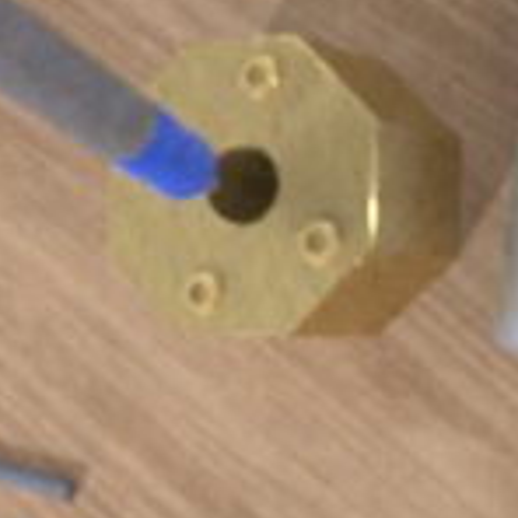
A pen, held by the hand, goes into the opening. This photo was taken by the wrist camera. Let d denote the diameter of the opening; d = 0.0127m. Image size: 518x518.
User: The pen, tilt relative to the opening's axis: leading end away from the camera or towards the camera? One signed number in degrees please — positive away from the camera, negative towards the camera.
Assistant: 9
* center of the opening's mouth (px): (240, 184)
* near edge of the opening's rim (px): (276, 190)
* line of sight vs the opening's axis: 27°
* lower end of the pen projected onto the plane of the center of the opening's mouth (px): (239, 192)
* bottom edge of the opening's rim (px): (233, 224)
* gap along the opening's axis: 8 mm
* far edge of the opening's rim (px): (204, 179)
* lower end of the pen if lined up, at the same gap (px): (217, 181)
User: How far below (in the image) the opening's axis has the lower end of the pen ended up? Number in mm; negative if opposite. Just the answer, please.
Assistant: 1
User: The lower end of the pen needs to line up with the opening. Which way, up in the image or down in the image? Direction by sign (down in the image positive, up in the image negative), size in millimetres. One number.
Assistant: -1
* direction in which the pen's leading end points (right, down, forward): [0.45, 0.14, 0.88]
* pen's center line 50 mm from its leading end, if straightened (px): (39, 165)
